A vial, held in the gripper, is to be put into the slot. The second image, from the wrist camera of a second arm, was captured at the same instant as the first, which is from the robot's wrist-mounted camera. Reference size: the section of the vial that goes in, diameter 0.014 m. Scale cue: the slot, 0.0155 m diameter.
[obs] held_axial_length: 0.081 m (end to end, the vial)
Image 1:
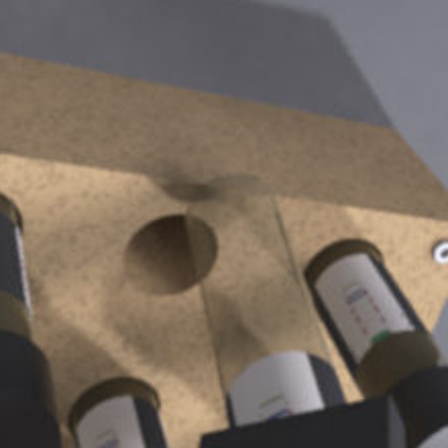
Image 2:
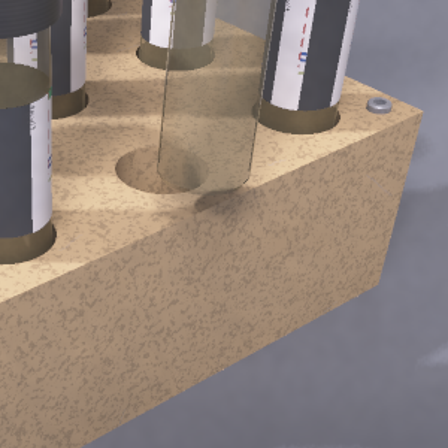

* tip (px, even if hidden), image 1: (230, 209)
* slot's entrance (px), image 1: (171, 255)
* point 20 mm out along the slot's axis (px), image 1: (199, 333)
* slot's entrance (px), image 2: (162, 169)
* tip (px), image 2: (202, 177)
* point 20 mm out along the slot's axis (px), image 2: (171, 52)
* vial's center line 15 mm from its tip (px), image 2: (214, 79)
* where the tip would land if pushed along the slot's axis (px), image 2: (198, 211)
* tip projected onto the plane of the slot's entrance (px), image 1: (220, 188)
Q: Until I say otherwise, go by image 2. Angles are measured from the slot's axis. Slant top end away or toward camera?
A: toward
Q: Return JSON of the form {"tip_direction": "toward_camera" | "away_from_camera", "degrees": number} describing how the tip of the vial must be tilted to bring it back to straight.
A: {"tip_direction": "away_from_camera", "degrees": 6}
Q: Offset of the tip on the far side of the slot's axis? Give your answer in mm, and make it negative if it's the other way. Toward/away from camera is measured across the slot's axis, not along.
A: -12.2
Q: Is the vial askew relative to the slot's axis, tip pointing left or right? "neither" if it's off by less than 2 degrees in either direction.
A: neither
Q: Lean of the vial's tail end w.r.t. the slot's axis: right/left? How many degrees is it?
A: 1 degree right
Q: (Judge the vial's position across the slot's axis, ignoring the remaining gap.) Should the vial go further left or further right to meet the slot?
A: left
